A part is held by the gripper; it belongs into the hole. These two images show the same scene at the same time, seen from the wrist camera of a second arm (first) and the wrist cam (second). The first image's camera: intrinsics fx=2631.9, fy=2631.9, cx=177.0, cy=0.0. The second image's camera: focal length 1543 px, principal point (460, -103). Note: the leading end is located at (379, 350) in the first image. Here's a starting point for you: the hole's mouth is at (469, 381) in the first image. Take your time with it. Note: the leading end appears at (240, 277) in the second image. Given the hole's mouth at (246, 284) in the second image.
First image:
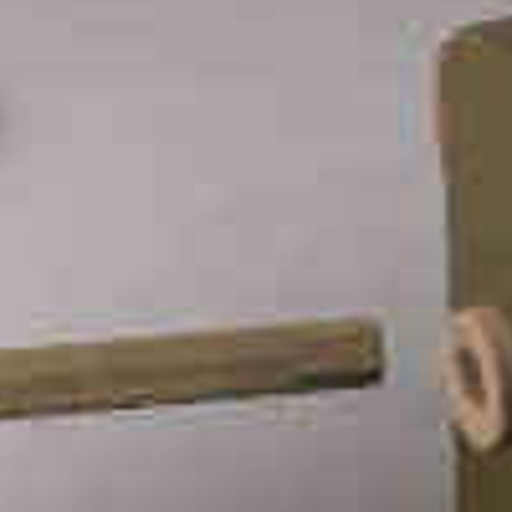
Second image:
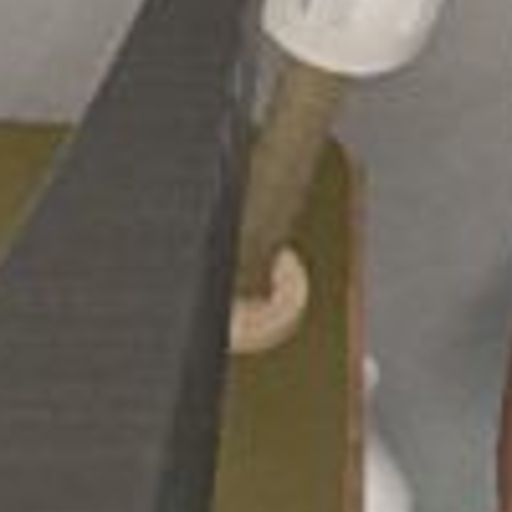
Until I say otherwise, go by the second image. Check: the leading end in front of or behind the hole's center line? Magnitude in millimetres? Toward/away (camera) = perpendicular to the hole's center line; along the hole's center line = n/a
6.7 mm in front
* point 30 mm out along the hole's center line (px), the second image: (241, 151)
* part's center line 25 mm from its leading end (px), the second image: (281, 166)
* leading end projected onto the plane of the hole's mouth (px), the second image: (242, 325)
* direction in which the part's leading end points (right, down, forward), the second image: [-0.30, 0.71, 0.63]

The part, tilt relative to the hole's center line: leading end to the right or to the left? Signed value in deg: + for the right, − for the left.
-13

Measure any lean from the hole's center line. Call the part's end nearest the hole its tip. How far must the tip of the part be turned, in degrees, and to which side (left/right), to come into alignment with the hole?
13 degrees, right
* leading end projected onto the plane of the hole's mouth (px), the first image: (468, 331)
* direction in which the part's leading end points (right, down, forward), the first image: [0.99, -0.08, 0.07]
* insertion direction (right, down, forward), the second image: [-0.07, 0.75, 0.66]
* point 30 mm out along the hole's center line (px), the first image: (233, 434)
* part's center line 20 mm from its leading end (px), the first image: (210, 366)

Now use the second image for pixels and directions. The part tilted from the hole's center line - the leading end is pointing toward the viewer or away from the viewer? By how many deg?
2° away

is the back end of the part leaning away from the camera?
no
